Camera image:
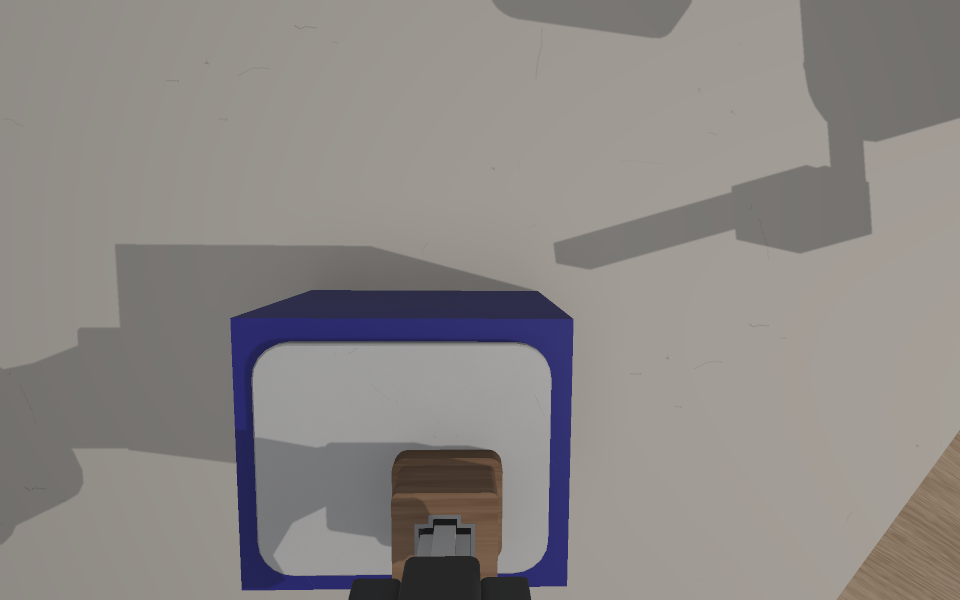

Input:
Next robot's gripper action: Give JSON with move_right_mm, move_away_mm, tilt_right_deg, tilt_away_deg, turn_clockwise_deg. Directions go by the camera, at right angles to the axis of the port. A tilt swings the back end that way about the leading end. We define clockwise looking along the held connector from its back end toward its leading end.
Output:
{"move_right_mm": -0.2, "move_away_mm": -0.2, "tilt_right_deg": 0, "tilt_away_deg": 0, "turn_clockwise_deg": 0}
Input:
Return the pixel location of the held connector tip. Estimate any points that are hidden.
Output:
(445, 547)
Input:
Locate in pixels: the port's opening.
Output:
(444, 542)
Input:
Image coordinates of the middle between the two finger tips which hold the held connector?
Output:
(441, 591)
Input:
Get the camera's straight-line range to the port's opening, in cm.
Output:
14.6 cm
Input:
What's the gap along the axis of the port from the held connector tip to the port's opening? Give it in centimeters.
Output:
0.18 cm
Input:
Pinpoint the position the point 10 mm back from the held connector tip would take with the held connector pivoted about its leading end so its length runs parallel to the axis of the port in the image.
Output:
(443, 572)
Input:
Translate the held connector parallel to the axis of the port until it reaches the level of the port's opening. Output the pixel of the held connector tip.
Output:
(445, 543)
